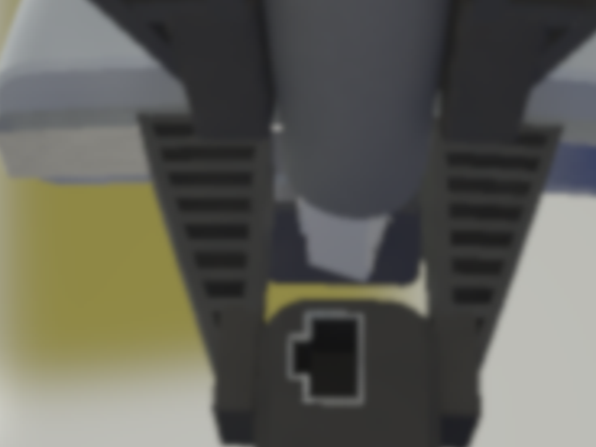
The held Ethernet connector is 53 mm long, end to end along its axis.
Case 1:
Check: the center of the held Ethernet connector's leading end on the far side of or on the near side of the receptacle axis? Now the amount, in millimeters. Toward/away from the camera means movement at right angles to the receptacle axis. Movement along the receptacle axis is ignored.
7.0 mm to the far side
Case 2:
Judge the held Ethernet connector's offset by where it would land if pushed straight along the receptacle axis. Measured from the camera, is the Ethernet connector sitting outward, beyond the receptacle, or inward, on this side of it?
Outward
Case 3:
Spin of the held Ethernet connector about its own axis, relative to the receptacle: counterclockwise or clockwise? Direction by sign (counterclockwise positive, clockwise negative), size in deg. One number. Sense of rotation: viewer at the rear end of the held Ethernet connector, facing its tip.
-19
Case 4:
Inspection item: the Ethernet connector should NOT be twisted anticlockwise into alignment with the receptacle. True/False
False
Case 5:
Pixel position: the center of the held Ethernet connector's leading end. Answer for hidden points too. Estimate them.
(355, 229)
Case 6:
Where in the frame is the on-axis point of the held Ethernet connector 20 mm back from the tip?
(356, 131)
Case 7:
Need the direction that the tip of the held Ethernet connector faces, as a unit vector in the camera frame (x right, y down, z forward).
[0.02, 0.25, 0.97]
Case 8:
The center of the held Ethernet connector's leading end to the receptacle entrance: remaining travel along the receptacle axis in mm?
24.0 mm
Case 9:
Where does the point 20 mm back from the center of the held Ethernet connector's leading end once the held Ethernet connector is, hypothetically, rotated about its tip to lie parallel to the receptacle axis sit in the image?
(362, 131)
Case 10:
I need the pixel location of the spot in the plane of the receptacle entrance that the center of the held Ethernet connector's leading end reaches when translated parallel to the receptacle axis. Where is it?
(349, 309)
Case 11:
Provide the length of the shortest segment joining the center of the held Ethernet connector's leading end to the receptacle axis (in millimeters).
7.2
